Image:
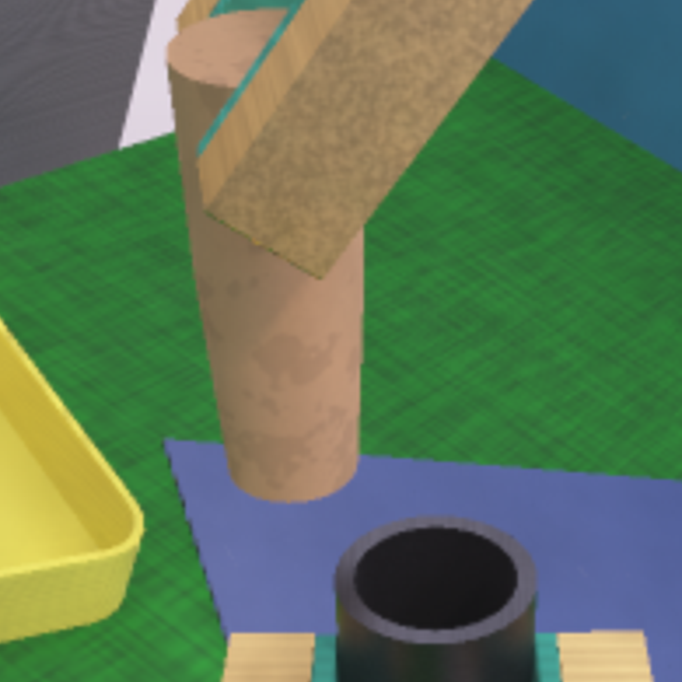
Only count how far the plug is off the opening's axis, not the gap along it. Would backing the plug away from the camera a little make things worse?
Yes
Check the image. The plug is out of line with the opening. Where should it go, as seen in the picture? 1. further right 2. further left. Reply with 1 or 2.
1
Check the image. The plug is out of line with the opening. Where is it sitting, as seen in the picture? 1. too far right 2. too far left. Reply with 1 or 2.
2
